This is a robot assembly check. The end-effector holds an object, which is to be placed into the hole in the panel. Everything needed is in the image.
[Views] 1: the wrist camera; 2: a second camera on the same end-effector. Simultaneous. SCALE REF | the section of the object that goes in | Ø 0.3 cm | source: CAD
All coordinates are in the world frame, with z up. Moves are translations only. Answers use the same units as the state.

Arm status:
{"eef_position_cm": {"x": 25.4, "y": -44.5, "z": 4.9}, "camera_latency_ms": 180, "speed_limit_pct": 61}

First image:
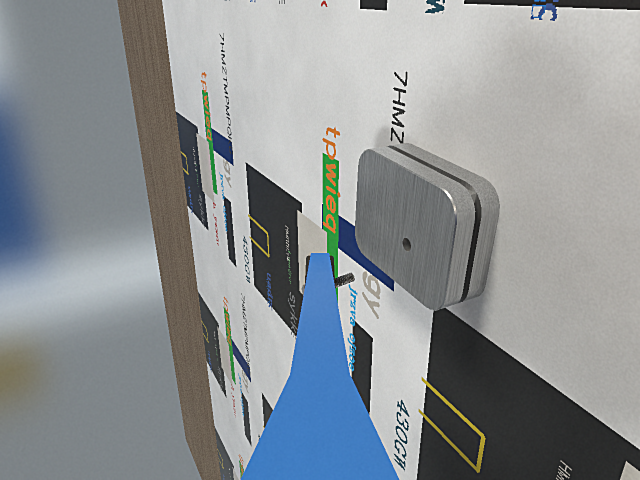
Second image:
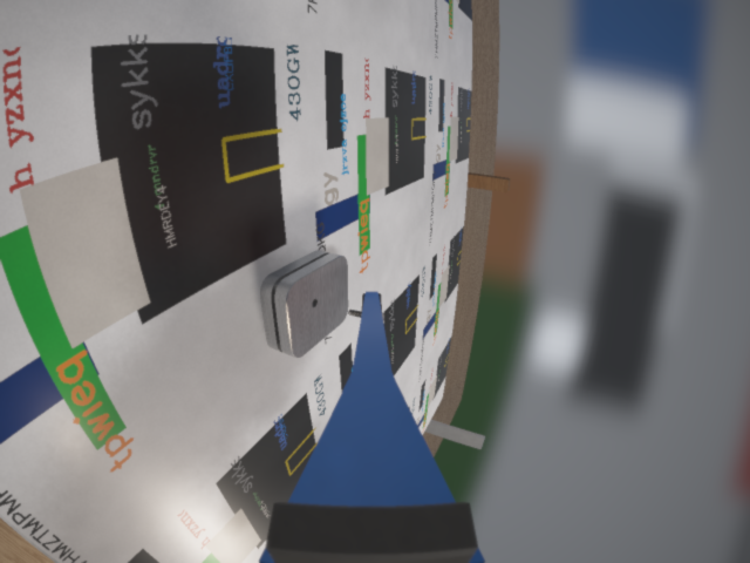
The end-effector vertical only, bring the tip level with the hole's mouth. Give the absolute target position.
{"x": 25.4, "y": -44.5, "z": 2.6}
